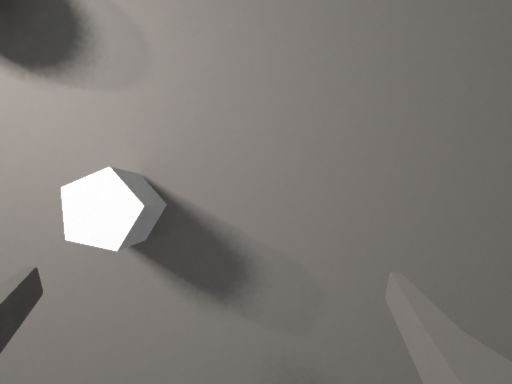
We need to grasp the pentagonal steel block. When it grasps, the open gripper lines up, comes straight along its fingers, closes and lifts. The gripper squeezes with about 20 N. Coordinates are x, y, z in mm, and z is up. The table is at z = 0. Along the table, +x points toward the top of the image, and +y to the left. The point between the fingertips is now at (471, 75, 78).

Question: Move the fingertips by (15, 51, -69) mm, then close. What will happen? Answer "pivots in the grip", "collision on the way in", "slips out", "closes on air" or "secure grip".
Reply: secure grip

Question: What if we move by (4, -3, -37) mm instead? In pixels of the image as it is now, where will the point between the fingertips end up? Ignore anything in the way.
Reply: (231, 253)

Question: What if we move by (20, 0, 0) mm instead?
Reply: (215, 219)
